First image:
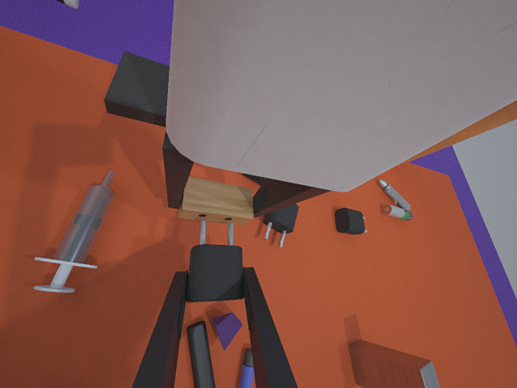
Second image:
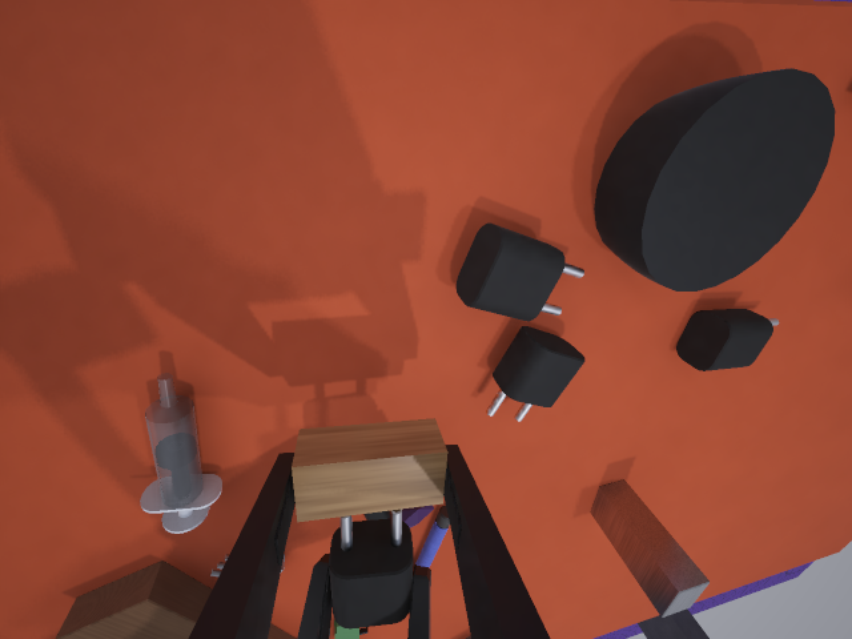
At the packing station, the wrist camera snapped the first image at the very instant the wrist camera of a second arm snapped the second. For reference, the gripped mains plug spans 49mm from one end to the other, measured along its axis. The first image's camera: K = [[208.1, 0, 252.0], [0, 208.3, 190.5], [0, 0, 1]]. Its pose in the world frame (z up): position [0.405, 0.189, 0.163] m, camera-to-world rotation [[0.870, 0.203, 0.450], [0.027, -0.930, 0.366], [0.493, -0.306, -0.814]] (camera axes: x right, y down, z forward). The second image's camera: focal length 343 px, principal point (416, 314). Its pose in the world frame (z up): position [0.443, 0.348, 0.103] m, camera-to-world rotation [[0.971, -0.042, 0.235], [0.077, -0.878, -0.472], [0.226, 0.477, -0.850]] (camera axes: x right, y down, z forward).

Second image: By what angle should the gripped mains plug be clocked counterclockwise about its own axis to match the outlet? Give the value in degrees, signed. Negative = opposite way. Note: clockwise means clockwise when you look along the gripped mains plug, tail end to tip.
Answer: -3.9

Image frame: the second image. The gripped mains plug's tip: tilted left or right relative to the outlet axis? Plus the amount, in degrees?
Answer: Left, 0.7 deg

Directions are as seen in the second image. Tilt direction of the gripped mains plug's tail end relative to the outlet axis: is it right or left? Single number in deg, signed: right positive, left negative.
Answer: 0.7

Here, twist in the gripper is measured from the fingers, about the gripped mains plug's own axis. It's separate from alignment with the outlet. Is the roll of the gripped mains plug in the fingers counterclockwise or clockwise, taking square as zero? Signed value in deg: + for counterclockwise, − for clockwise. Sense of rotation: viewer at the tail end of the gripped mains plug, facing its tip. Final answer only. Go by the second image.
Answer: -13.5

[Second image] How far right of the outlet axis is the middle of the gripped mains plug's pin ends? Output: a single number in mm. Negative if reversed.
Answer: 1

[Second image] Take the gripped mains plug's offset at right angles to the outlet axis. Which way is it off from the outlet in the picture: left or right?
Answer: Right

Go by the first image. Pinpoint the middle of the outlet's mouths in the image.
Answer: (215, 217)

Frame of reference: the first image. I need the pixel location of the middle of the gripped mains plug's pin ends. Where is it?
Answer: (217, 222)

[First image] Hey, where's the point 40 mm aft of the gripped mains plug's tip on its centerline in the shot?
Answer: (215, 284)

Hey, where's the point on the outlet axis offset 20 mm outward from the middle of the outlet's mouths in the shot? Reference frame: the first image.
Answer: (214, 245)

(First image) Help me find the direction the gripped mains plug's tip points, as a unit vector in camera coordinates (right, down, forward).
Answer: [-0.05, -0.88, 0.47]

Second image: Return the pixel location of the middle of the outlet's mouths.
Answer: (368, 497)

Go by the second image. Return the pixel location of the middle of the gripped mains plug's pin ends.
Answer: (371, 510)

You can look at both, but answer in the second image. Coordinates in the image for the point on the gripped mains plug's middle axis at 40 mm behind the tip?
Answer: (372, 581)

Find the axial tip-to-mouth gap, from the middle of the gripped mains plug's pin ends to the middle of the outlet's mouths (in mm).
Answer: 4 mm

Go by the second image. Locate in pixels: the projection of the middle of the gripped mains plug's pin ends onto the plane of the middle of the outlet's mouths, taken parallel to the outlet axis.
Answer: (371, 502)

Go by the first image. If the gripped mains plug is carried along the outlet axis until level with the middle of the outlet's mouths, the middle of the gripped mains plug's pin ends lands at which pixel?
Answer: (217, 216)

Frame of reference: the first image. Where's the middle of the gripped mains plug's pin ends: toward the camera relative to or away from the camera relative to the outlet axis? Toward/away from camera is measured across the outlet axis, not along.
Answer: Toward

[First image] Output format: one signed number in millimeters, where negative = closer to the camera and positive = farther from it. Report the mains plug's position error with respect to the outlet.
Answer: -2
